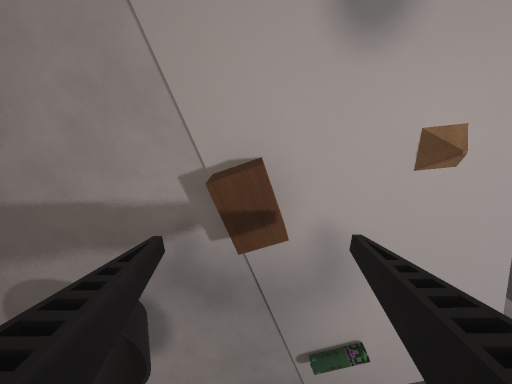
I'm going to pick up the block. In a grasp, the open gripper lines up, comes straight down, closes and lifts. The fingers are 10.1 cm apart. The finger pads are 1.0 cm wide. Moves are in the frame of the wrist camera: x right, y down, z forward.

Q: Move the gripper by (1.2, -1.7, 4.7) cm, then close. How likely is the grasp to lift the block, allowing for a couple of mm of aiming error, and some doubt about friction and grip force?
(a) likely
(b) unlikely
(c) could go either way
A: a
